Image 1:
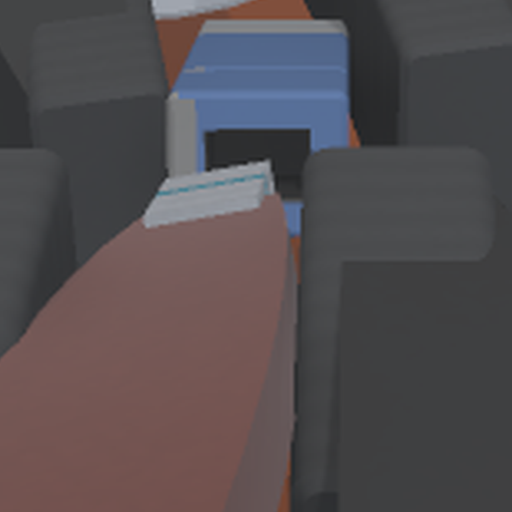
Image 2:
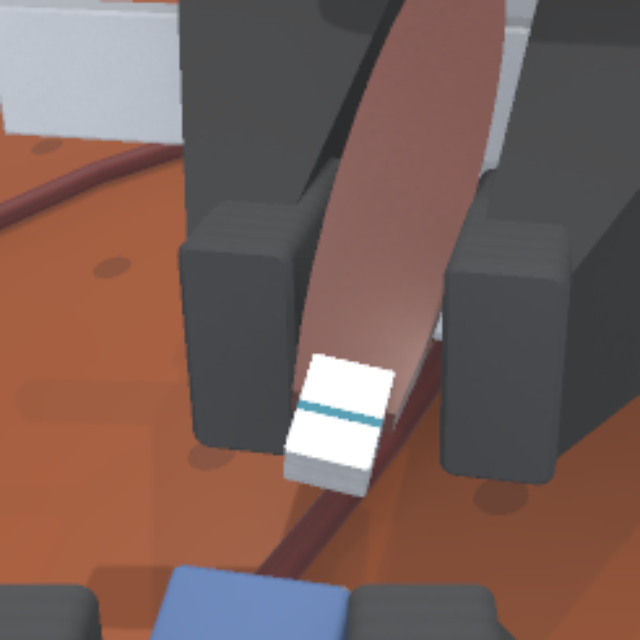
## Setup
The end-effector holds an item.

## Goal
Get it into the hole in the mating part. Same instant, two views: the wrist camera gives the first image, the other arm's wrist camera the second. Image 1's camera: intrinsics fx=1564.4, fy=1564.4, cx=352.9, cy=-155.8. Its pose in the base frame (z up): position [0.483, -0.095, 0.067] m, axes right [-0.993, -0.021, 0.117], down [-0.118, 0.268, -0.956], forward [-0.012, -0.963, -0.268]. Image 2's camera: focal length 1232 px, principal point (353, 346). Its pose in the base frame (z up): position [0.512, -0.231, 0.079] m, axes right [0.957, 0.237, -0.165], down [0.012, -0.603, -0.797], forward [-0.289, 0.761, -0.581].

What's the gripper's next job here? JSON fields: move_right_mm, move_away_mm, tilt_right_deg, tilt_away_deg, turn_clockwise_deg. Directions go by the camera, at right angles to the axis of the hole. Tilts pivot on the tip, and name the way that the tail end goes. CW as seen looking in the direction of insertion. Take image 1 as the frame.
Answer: {"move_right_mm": 1.4, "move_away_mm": 0.6, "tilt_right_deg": 2, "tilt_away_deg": 3, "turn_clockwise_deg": 10}
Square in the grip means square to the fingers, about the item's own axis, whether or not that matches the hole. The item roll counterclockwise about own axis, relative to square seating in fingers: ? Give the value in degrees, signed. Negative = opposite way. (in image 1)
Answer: 10.3
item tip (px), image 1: (224, 202)
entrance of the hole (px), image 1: (257, 166)
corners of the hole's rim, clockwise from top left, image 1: (206, 132), (308, 132), (308, 199), (207, 200)
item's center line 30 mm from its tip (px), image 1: (134, 413)
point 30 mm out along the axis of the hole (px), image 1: (216, 366)
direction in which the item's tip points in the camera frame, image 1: [0.03, -0.03, 1.00]
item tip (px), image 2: (324, 474)
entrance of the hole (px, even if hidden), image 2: (272, 610)
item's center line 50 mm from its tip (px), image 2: (455, 16)
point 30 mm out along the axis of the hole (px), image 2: (365, 274)
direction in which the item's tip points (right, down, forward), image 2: [-0.22, 0.78, -0.59]
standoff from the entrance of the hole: 10.1 mm
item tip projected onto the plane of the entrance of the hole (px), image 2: (289, 606)
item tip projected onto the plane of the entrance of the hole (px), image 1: (237, 151)
